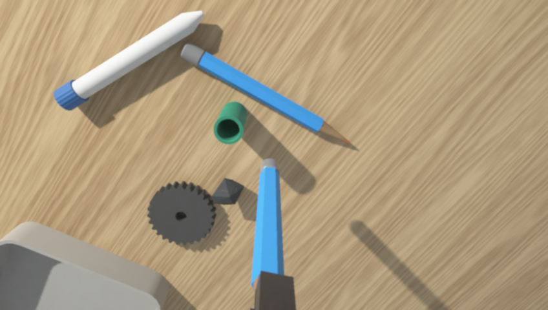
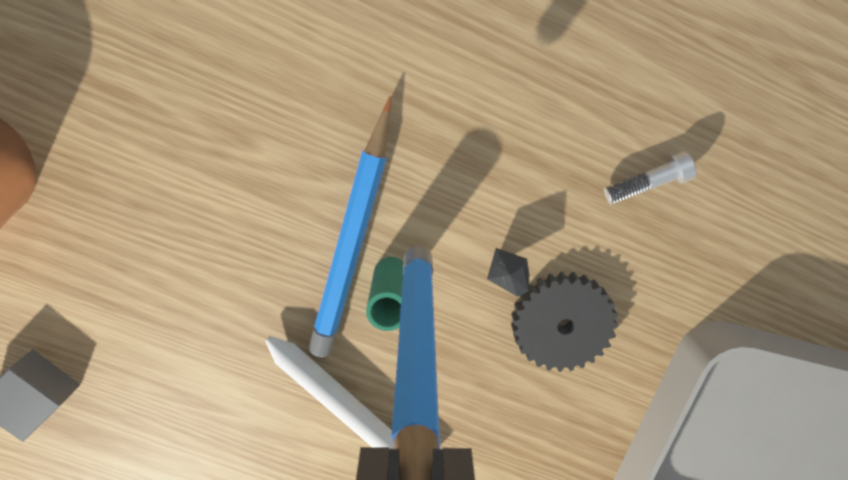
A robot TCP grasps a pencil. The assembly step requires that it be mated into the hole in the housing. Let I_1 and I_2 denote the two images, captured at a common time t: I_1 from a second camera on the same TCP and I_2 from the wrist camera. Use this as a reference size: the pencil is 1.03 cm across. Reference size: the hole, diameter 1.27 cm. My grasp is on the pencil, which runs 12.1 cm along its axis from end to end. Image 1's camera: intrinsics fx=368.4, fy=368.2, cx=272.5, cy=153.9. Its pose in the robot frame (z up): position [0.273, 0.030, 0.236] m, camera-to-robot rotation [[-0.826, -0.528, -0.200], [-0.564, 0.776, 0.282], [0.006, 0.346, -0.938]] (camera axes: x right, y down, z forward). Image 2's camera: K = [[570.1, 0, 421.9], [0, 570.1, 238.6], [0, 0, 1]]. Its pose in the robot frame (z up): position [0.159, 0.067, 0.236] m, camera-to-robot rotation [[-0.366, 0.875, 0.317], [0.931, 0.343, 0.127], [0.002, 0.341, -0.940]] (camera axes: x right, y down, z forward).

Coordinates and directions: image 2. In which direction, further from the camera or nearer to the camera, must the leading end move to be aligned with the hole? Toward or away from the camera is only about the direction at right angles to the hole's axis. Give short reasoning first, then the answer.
Image 2: leading end at (418, 258), hole at (387, 312)
Image 1: leading end at (269, 166), hole at (228, 130)
Let g be the gap along the axis, d the offset away from image 2's camera, and s the offset to the right in image 2
s ≈ 10.0 mm
In image 2 it looks -20.0 mm out along the axis: 0.46 g + 0.89 d - 0.04 s = -20.0
In image 1 it looks 28.1 mm across the axis (right is positive): -1.0 d + 0.08 s = 28.1
Solving: g = 10.2 mm, d = -27.3 mm
Answer: Further
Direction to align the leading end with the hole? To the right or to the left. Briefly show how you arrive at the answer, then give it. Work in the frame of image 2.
Leading end at (418, 258), hole at (387, 312)
Gap along the axis ≈ 10.3 mm
Pushed straight in, it lands at (418, 248)
Its miss has a component of 26.3 px to the right
Scale that way ≈ 2.63 px/mm
Offset = 26.3 / 2.63 = 10.0 mm
Answer: Left
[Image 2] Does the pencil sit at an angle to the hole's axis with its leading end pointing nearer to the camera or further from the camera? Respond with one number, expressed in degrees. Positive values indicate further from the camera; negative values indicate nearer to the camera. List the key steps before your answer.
If it were straight, the pencil would be seen about 22° from end-on
It's seen about 22° from end-on
Its tail end leans 22 - 22 = 0°
Answer: 0
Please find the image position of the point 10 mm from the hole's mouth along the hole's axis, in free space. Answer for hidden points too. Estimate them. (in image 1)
(226, 135)
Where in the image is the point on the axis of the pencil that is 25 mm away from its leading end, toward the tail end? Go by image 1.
(269, 185)
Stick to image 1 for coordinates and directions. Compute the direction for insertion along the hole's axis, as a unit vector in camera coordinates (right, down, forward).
[-0.01, -0.35, 0.94]
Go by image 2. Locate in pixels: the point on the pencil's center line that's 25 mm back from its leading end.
(417, 288)
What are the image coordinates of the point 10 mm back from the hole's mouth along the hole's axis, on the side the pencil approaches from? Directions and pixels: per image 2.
(385, 324)
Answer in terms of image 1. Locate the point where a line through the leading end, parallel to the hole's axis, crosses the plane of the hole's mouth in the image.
(269, 159)
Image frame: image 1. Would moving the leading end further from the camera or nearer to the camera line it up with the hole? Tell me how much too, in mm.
13.4 mm nearer
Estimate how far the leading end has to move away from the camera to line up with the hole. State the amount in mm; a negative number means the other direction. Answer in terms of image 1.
-13.4
